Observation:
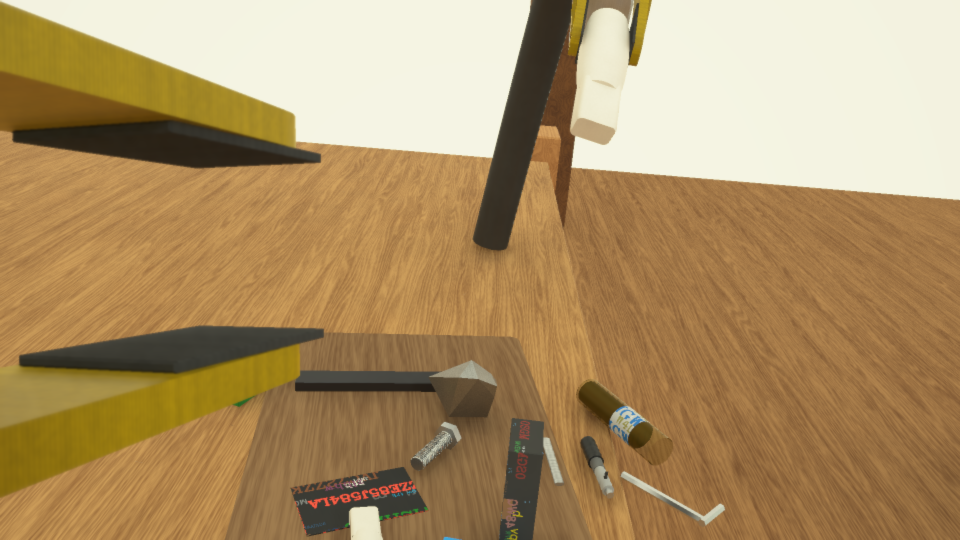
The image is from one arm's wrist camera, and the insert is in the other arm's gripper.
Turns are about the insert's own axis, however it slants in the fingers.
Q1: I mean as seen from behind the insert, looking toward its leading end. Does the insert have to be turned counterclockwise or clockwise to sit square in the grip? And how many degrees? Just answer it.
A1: clockwise, 12 deg
